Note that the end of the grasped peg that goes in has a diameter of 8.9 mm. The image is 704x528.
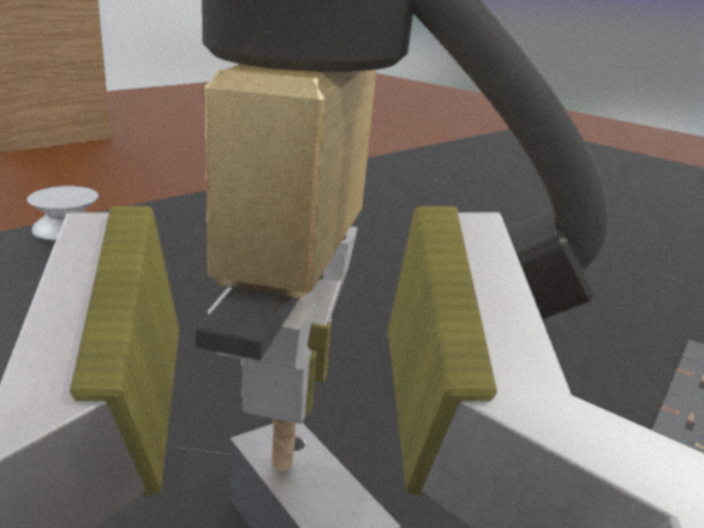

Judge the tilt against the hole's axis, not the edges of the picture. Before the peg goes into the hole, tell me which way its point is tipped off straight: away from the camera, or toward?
Away
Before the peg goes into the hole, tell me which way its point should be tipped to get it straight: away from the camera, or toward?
Toward
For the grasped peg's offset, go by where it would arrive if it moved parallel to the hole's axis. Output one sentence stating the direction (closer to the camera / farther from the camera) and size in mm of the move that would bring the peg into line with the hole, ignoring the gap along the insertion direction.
Move it 14.7 mm farther from the camera.
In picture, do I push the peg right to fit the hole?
Yes
